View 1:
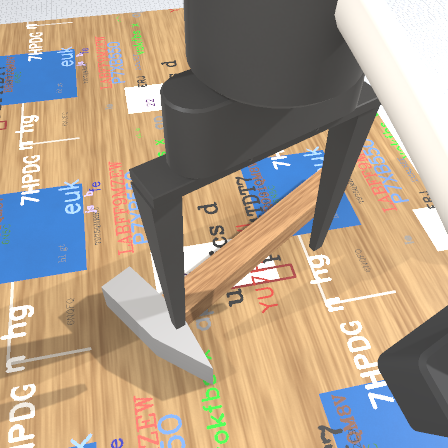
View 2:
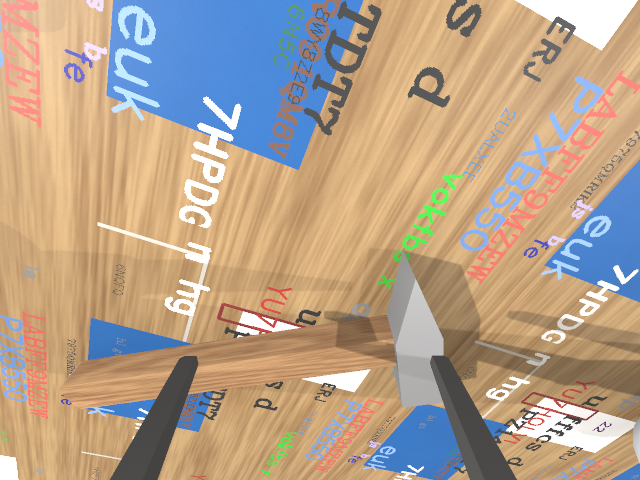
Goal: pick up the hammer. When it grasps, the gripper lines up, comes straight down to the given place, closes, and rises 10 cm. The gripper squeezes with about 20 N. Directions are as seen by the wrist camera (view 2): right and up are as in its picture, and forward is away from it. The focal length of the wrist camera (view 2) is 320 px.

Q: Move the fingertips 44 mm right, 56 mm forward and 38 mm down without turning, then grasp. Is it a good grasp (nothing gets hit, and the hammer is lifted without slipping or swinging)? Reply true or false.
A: true

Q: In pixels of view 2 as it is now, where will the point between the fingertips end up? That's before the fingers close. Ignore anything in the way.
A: (394, 389)
